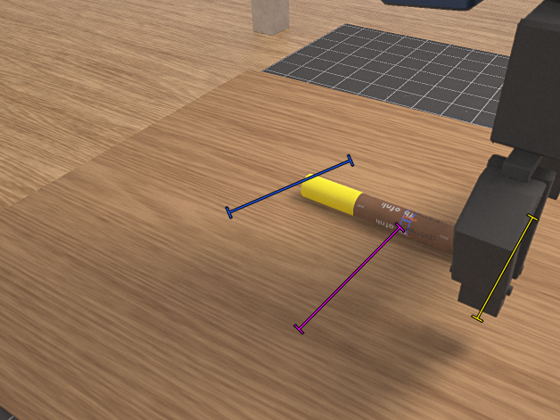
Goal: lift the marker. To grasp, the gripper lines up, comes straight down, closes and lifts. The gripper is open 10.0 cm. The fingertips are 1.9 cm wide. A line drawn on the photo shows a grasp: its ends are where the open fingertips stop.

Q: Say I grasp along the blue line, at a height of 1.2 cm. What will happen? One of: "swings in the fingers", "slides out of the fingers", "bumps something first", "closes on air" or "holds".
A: slides out of the fingers
